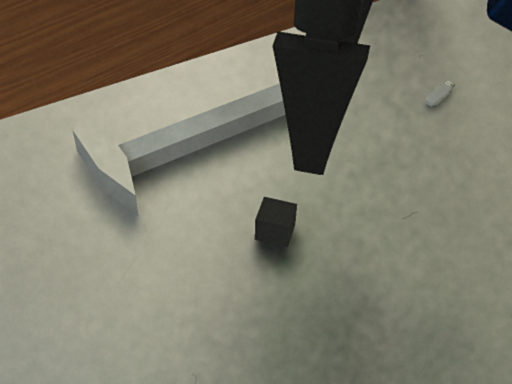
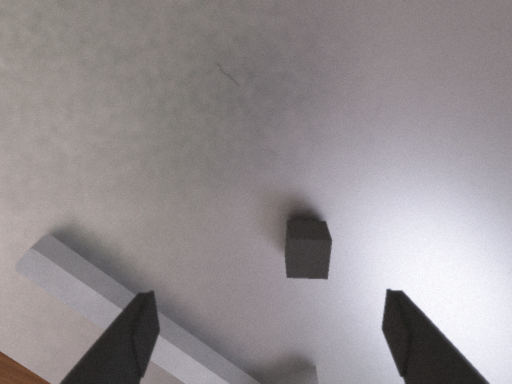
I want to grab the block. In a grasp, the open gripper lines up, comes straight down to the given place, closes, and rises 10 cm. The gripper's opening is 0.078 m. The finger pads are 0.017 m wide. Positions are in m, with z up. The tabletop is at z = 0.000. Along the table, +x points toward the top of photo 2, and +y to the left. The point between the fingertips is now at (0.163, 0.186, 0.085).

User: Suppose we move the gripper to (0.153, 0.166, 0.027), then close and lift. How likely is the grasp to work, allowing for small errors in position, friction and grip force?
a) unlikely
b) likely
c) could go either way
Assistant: a
